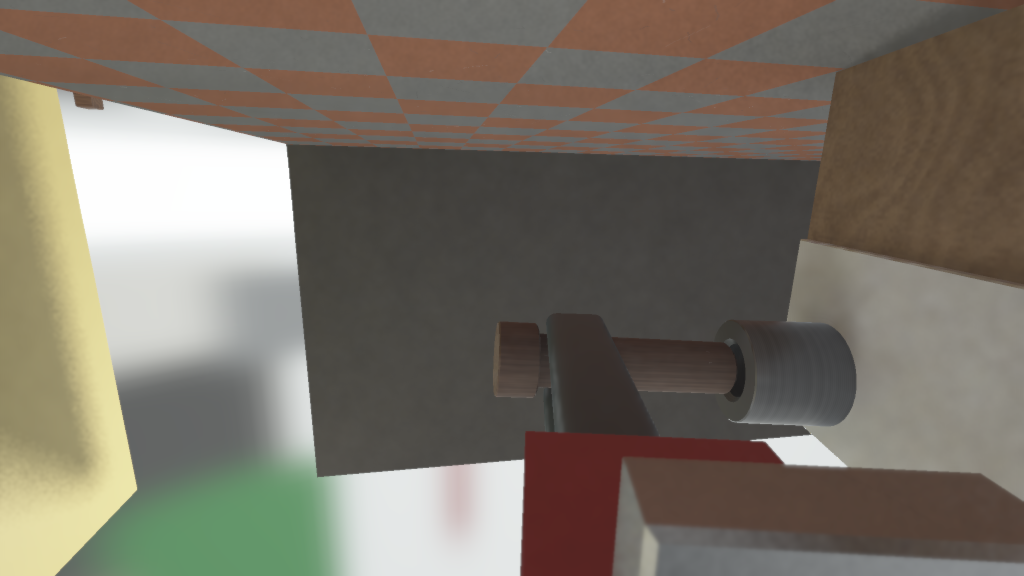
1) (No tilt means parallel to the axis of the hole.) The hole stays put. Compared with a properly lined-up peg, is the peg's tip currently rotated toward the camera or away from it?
The tip is rotated 8° away from the camera.
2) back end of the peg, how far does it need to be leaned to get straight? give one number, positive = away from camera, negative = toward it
+8°
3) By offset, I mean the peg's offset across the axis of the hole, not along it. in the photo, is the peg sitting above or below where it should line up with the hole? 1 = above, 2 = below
1
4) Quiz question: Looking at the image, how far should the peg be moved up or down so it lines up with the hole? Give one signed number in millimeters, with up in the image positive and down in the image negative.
-1 mm
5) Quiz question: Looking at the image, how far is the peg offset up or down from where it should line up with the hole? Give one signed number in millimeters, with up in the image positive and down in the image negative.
+1 mm
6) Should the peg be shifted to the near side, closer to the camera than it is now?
Yes
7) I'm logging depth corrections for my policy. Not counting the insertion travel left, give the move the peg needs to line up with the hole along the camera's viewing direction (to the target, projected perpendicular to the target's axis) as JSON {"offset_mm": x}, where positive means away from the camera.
{"offset_mm": -1}
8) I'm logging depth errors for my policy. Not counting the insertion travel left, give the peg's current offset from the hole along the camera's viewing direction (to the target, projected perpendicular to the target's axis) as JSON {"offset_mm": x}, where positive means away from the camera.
{"offset_mm": 1}
